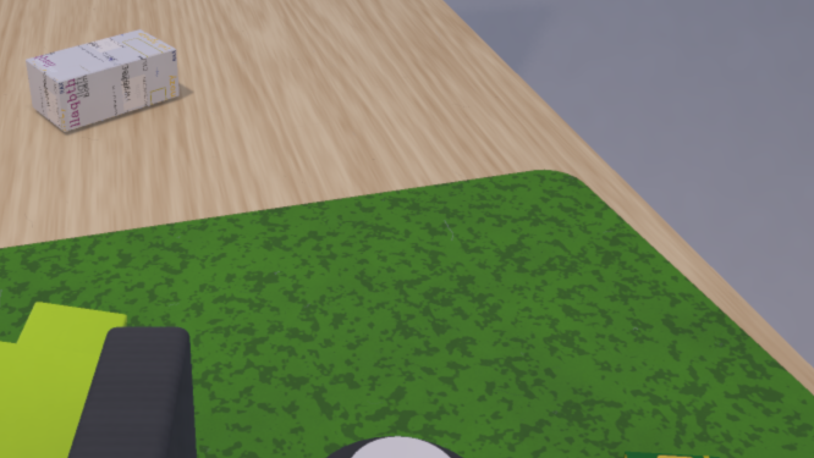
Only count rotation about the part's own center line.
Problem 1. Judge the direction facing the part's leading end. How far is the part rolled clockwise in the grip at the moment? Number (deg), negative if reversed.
-10
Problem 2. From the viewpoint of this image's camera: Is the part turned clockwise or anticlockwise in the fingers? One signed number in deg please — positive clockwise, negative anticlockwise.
10
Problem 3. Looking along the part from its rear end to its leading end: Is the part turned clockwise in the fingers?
yes
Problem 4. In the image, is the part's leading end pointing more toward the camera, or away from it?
away
